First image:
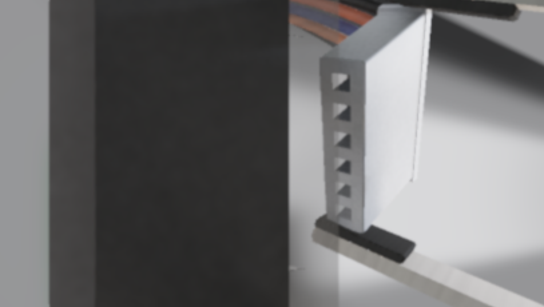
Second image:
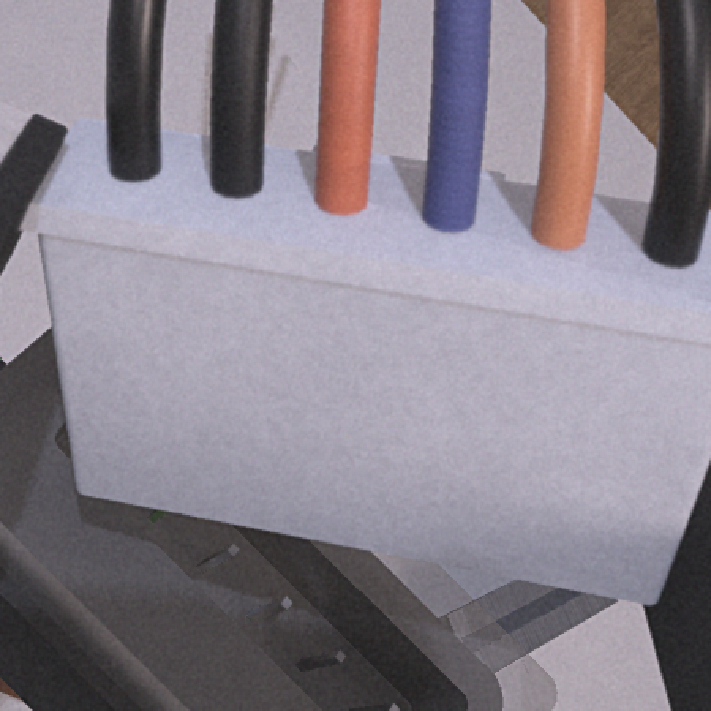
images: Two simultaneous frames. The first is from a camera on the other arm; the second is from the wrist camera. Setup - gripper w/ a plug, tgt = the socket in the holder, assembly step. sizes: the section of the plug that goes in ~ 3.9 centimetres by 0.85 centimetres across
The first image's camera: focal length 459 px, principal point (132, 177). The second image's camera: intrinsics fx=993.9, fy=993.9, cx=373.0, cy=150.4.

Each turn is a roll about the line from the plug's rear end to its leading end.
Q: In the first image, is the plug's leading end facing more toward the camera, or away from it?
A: toward
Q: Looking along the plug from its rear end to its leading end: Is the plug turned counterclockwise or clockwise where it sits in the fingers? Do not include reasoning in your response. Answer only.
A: clockwise
